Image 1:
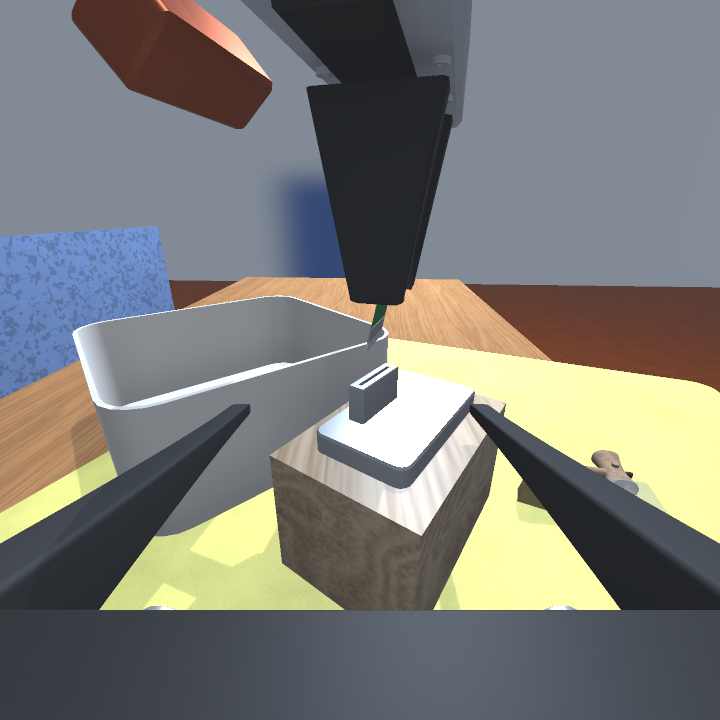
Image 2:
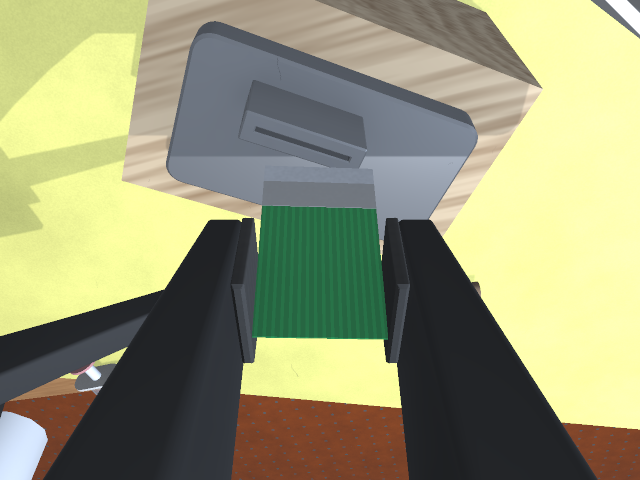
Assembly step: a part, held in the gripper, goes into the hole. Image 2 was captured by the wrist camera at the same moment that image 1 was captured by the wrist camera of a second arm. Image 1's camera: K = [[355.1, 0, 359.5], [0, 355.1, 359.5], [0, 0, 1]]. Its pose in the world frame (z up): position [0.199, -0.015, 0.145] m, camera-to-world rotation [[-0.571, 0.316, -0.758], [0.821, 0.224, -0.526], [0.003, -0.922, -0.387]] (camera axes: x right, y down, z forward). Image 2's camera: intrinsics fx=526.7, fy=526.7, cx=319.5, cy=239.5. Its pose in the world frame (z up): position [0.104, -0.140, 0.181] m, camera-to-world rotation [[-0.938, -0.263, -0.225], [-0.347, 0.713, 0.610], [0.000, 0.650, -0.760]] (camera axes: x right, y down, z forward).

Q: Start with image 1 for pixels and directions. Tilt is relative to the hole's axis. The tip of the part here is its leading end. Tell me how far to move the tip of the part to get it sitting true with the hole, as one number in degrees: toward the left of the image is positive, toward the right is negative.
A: -12°

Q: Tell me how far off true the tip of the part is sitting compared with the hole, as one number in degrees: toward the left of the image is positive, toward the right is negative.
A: 12°

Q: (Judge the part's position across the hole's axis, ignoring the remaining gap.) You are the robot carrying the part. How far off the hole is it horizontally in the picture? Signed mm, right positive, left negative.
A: -1.2 mm

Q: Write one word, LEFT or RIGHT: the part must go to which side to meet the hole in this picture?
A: RIGHT

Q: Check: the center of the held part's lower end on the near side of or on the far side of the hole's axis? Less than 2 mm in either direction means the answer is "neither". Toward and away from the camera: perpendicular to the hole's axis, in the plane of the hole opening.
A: far side

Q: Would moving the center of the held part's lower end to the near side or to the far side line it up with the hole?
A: near side

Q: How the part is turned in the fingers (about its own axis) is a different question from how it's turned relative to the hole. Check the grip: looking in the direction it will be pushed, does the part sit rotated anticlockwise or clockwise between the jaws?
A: It sits rotated clockwise between the jaws.

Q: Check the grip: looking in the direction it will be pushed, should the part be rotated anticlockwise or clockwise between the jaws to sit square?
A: It should be rotated anticlockwise between the jaws.

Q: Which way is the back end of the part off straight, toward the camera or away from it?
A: Toward the camera, by 2°.

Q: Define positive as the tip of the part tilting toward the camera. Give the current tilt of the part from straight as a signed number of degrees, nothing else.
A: -2

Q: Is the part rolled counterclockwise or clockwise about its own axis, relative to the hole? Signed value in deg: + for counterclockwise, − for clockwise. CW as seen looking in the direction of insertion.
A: 17

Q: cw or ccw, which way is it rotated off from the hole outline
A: ccw

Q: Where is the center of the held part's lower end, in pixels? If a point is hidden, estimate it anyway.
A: (372, 344)

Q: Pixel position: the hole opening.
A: (375, 375)

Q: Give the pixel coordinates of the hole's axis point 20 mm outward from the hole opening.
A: (376, 328)

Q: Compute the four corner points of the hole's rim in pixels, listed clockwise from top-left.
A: (359, 384), (387, 366), (389, 367), (361, 385)

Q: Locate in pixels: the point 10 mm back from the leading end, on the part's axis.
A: (378, 321)

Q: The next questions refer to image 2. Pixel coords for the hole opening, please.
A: (303, 145)

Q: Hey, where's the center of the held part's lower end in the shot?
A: (318, 168)

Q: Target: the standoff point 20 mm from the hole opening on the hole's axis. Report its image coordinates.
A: (300, 200)

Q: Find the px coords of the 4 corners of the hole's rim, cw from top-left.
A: (255, 127), (350, 157), (348, 161), (254, 131)

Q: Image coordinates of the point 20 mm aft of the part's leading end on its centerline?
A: (319, 252)

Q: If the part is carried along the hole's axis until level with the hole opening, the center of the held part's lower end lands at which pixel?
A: (319, 136)

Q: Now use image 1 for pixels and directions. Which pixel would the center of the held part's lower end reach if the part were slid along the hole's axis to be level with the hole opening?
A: (372, 371)

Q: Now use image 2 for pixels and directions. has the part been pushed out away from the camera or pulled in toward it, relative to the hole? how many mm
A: pulled in toward the camera, 2.1 mm

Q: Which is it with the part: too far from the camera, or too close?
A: Too close to the camera, 2.1 mm.
